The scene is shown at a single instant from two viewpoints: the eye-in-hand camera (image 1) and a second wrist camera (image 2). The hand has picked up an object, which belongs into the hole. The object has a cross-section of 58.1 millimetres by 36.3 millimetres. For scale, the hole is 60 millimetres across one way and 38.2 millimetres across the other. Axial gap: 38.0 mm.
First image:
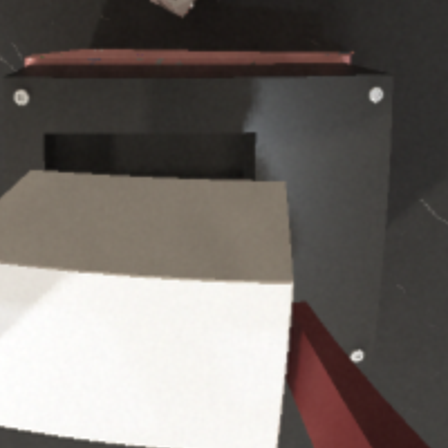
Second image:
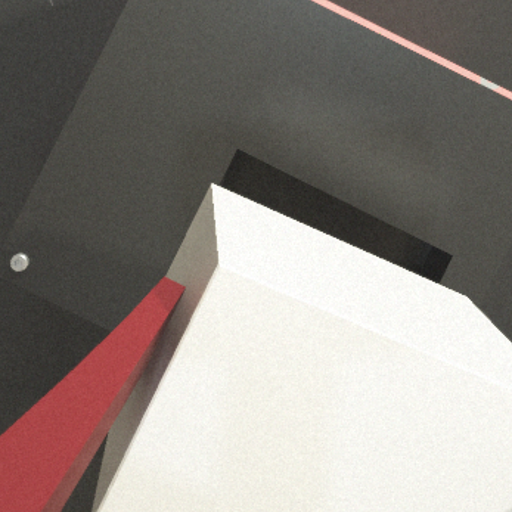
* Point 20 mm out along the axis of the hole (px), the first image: (150, 219)
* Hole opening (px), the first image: (149, 198)
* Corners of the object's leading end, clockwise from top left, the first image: (31, 169), (285, 180), (276, 321), (39, 304)
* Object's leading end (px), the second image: (303, 326)
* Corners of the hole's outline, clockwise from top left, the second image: (237, 148), (453, 255), (385, 395), (167, 287)
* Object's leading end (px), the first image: (155, 249)
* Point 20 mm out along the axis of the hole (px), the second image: (307, 302)
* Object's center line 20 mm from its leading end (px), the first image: (139, 289)
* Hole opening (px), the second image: (311, 271)
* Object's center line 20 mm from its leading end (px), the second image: (319, 372)
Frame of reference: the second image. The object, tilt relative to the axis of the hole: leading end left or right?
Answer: Left
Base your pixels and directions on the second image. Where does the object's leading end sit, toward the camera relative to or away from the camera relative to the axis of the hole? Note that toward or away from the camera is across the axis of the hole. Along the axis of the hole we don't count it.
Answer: Toward
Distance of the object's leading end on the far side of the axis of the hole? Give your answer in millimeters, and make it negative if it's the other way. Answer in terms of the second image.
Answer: -1.9
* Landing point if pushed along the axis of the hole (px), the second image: (311, 263)
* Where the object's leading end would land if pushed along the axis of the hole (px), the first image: (152, 204)
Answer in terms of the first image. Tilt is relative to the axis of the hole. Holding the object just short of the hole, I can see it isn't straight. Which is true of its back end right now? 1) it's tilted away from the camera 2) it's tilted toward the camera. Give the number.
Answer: 1
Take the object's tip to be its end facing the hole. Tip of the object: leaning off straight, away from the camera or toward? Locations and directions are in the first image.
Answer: Toward
